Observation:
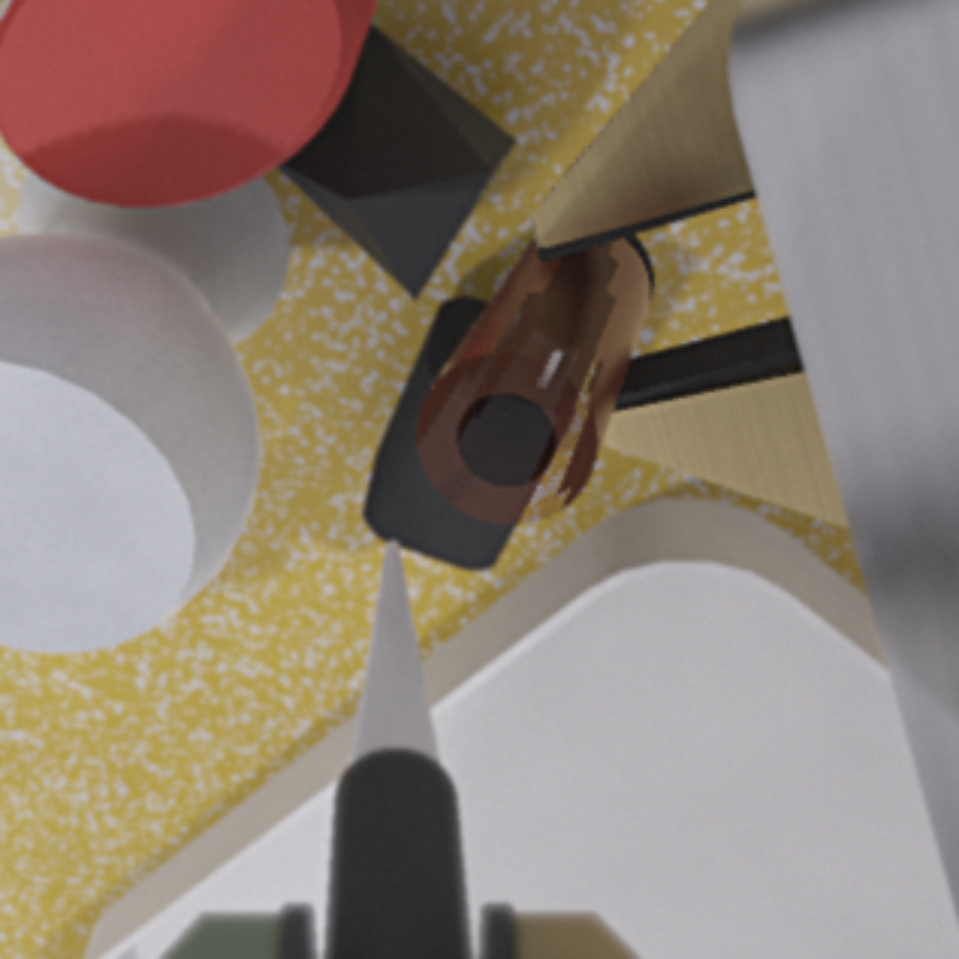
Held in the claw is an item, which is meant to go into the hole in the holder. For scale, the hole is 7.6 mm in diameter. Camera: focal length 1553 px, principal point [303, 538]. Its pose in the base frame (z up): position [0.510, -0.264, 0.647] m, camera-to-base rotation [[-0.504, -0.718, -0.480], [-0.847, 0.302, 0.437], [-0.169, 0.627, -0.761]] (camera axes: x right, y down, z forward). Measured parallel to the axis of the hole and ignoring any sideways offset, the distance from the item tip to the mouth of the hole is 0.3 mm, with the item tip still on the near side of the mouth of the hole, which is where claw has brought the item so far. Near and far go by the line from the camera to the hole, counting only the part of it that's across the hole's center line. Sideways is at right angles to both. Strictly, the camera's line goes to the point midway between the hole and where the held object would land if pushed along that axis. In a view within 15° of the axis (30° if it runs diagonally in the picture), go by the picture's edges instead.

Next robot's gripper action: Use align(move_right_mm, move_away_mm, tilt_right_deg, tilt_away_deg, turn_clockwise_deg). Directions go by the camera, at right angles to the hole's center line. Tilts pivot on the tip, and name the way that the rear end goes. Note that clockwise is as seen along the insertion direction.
align(3.8, -12.4, -10, 11, 0)
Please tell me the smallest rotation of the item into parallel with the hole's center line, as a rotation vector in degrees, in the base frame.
[-14, 1, 4]
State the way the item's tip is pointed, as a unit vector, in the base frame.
[-0.25, 0.28, -0.93]
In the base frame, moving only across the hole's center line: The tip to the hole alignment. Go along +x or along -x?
+x
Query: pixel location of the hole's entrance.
[505, 440]
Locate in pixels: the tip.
[392, 547]
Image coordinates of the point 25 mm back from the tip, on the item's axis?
[394, 672]
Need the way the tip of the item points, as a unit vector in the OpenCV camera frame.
[0.05, -0.31, 0.95]
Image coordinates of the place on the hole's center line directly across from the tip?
[505, 442]
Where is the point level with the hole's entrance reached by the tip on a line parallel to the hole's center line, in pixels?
[393, 545]
